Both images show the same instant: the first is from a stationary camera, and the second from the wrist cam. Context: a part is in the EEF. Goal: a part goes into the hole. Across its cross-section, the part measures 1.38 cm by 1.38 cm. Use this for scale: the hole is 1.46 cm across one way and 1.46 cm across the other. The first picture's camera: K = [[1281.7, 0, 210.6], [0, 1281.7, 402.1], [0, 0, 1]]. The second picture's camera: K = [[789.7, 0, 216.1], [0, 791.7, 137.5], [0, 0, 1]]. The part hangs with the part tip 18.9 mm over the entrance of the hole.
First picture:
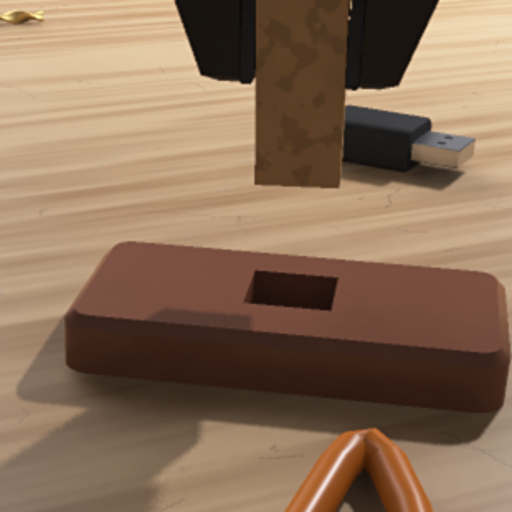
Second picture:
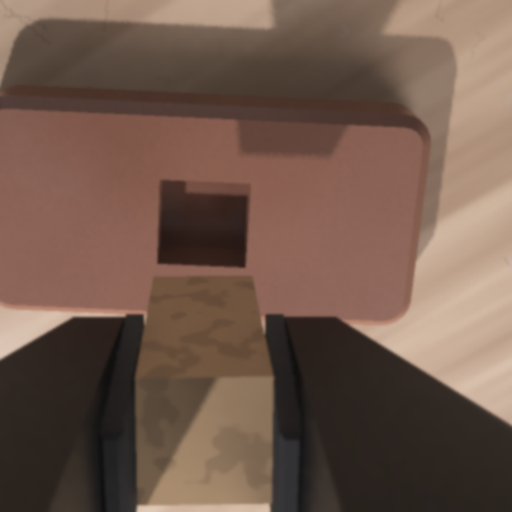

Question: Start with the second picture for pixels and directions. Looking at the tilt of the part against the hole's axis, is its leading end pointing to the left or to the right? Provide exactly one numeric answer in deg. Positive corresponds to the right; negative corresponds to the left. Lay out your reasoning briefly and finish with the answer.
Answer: Leading end at (203, 323)
30 mm back along its center line: (204, 433)
If it were straight, that would be at (198, 466)
The difference has a component of 5.0 px to the right
At about 9.6 px/mm, that's 5.0 / 9.6 = 0.5 mm
Its tail end leans asin(0.5 / 30) = 1° that way, so its leading end points to the left
So: -1
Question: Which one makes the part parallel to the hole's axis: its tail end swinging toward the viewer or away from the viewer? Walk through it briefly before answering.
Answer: Leading end at (203, 323)
30 mm back along its center line: (204, 433)
If it were straight, that would be at (198, 466)
The difference has a component of 31.8 px toward the viewer
At about 8.22 px/mm, that's 31.8 / 8.22 = 3.9 mm
Its tail end leans asin(3.9 / 30) = 7° that way, so its leading end points away from the viewer
So: Away
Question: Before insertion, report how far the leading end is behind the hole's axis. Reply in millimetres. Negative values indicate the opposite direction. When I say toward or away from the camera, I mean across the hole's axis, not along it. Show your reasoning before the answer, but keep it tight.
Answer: The second picture: leading end at (203, 323), hole at (203, 224)
The first picture: leading end at (299, 168), hole at (291, 289)
Let g be the gap along the axis, d the offset away from the second picture's camera, and s the offset to the right in the second picture
s ≈ 0.5 mm
In the second picture it looks 13.8 mm out along the axis: 0.38 g + 0.93 d = 13.8
In the first picture it looks 20.2 mm out along the axis: 0.92 g + 0.39 d + 0.03 s = 20.2
Solving: g = 18.9 mm, d = 7.1 mm
So: 7.1
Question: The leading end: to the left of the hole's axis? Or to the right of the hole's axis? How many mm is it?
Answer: Right, 0.5 mm
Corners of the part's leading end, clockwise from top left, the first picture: (262, 149), (342, 153), (339, 188), (254, 185)
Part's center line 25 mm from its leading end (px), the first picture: (304, 21)
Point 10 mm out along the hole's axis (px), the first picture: (295, 234)
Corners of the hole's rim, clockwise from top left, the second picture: (159, 179), (251, 183), (245, 268), (156, 264)
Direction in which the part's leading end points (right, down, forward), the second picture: [-0.02, -0.15, 0.99]
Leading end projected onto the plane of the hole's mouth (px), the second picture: (204, 265)
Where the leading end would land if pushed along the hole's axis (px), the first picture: (293, 273)
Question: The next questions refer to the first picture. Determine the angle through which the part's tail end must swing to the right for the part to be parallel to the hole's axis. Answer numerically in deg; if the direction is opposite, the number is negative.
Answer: 2
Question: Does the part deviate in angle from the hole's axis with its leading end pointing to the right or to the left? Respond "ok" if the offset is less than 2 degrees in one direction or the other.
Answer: ok
